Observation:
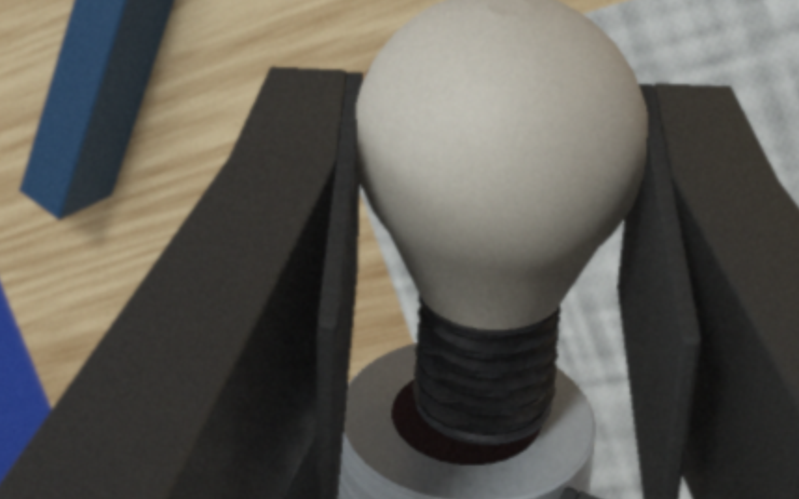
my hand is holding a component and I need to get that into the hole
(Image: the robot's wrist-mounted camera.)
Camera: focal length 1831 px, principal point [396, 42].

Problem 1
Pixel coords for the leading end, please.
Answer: [483, 401]
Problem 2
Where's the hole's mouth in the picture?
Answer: [466, 414]
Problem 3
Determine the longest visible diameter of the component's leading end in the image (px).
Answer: 137 px
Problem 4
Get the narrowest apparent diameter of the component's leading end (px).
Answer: 87 px
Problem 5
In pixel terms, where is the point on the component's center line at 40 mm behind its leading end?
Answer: [506, 41]
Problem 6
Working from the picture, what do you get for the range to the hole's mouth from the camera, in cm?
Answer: 18.4 cm
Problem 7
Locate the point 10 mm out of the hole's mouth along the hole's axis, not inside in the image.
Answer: [471, 332]
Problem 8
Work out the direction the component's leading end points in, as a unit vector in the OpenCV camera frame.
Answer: [-0.03, 0.88, 0.47]
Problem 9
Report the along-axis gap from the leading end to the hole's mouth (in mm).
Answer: 1.6 mm
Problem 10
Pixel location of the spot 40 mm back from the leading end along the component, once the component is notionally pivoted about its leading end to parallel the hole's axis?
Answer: [507, 41]
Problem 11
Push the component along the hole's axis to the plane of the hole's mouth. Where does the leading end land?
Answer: [482, 414]
